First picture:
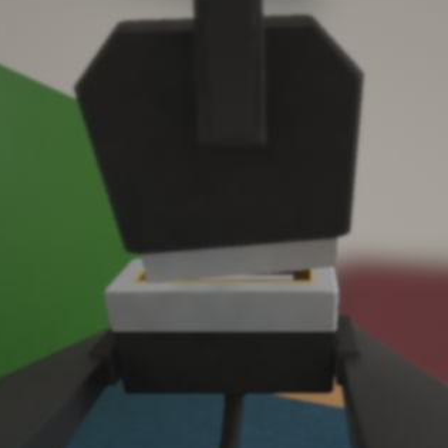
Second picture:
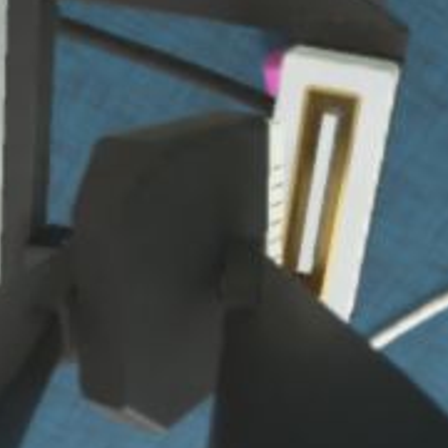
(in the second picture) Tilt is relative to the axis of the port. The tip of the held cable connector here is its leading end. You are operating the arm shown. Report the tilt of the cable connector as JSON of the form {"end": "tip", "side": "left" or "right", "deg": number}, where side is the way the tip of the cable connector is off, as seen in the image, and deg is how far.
{"end": "tip", "side": "right", "deg": 16}

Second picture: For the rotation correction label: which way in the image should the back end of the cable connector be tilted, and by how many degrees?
Right, 16°

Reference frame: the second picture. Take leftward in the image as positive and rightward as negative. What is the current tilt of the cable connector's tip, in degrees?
-16°

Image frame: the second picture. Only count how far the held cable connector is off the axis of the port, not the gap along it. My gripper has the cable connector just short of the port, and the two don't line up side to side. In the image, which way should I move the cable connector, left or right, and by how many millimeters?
Right, 7.5 mm

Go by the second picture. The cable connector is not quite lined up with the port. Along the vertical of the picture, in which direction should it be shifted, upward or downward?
Upward

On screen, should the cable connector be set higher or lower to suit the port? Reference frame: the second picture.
higher

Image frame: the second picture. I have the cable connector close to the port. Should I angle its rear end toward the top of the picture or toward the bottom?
Bottom

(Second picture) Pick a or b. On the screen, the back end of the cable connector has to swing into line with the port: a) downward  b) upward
a

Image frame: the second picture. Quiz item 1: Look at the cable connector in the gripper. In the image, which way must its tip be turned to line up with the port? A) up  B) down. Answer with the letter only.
A

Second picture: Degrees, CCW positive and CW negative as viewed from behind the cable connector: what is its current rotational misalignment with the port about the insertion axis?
8°

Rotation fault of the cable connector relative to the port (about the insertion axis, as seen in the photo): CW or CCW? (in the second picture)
CCW
